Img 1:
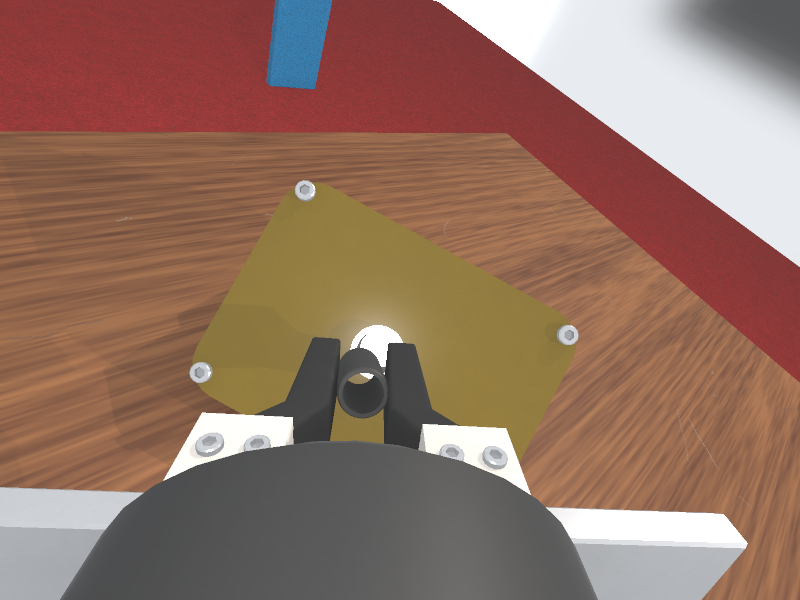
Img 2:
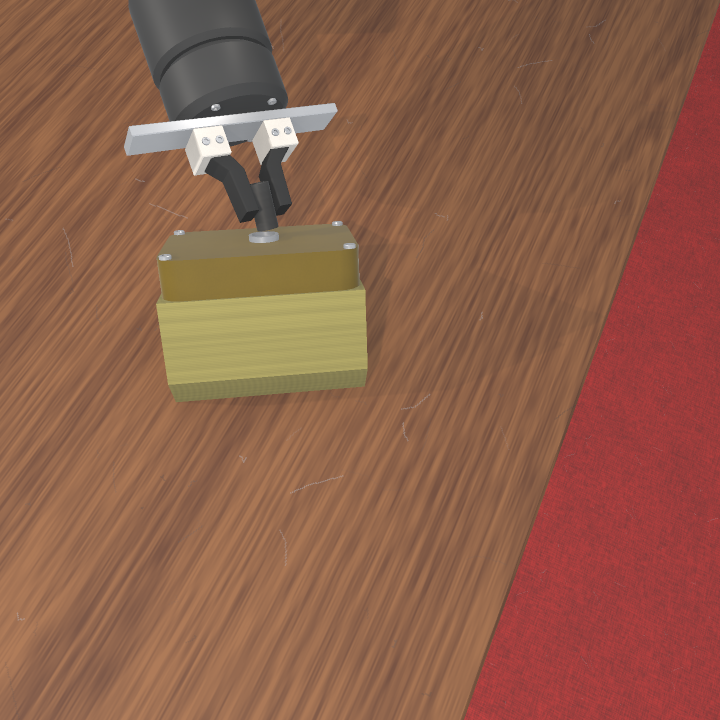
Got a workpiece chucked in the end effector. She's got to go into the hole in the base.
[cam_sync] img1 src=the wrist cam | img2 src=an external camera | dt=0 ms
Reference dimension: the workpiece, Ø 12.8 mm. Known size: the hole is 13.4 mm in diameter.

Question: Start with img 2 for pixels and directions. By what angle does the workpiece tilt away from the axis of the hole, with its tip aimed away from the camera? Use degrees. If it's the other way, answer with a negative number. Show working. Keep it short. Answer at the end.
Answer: If it were straight, the workpiece would be seen about 79° from end-on
It's seen about 83° from end-on
Its rear end leans 83 - 79 = 4° further from the camera, so its tip points nearer to the camera
So: -4
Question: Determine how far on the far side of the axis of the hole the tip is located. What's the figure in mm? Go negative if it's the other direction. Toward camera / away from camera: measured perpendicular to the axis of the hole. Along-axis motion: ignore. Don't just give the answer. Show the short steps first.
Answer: Tip at (268, 228), hole at (263, 234)
Gap along the axis ≈ 1.7 mm
Pushed straight in, it lands at (268, 231)
Its miss has a component of 2.3 px further from the camera
Scale that way ≈ 0.33 px/mm
Offset = 2.3 / 0.33 = 7.0 mm
So: 7.0
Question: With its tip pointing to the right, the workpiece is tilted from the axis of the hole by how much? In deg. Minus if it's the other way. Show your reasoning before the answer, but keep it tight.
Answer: Tip at (268, 228)
20 mm back along its center line: (259, 194)
If it were straight, that would be at (265, 194)
The difference has a component of 5.3 px to the left
At about 1.75 px/mm, that's 5.3 / 1.75 = 3.0 mm
Its rear end leans asin(3.0 / 20) = 9° that way, so its tip points to the right
So: 9
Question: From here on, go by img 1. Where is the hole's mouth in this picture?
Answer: (377, 352)
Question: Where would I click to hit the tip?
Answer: (359, 368)
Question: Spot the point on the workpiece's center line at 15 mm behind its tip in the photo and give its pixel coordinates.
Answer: (361, 380)
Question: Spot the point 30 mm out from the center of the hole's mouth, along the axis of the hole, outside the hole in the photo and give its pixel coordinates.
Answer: (375, 361)
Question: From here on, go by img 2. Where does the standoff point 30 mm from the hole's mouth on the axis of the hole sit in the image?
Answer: (259, 181)
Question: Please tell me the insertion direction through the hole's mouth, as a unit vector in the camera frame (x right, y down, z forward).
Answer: [0.03, 0.93, 0.37]
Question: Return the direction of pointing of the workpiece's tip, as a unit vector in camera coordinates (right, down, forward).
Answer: [0.19, 0.93, 0.33]
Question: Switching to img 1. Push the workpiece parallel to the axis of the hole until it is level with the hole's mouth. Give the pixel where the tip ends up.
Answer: (359, 367)
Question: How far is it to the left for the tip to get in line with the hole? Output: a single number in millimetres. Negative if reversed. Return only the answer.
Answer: -5.7
